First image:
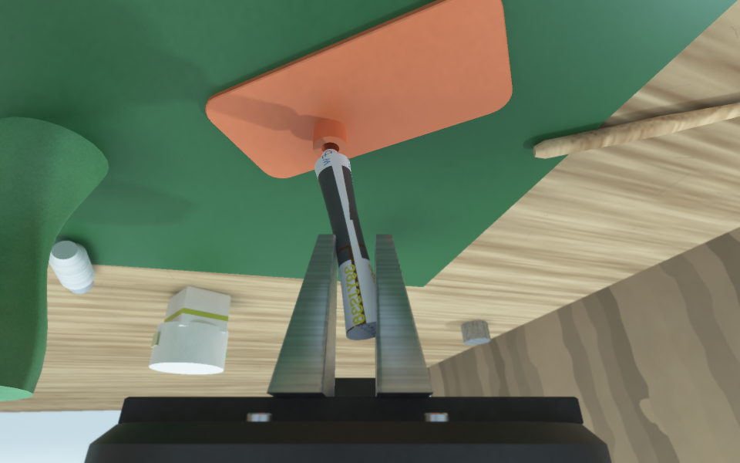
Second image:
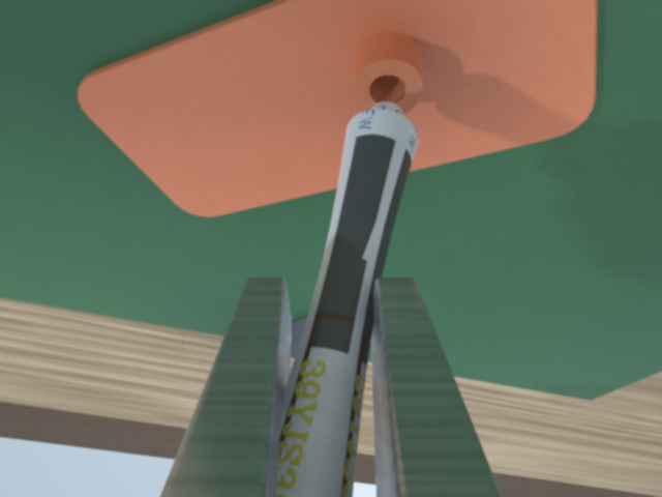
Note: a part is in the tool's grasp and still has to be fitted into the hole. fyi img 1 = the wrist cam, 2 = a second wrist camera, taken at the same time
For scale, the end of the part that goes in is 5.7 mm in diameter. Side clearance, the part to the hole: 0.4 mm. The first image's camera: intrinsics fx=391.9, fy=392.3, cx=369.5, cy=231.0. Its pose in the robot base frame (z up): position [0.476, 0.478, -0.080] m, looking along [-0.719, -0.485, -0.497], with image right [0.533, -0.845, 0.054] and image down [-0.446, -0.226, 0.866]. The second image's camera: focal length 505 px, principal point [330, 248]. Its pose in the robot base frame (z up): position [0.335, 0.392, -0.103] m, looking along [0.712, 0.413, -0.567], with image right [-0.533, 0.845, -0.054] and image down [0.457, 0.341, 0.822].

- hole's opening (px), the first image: [330, 148]
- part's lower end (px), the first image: [329, 154]
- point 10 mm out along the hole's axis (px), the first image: [330, 170]
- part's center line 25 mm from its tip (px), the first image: [342, 210]
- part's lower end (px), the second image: [387, 113]
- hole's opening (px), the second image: [387, 90]
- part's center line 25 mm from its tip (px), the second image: [360, 231]
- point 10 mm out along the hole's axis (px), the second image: [388, 129]
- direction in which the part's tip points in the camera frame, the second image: [0.21, -0.84, 0.50]
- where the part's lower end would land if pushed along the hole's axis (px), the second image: [386, 97]
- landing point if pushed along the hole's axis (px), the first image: [329, 145]

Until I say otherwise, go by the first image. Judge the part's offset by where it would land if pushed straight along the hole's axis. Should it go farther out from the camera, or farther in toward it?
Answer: Farther out from the camera, 2 mm.

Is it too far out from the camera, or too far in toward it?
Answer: Too far in toward the camera, 2 mm.

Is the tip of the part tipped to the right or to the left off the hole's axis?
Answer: left

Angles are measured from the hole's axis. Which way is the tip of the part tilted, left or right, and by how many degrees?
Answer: Left, 9 degrees

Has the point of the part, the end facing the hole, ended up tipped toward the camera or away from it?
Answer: Away from it

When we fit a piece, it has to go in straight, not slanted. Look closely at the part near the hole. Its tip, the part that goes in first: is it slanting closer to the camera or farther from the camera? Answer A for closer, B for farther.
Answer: B
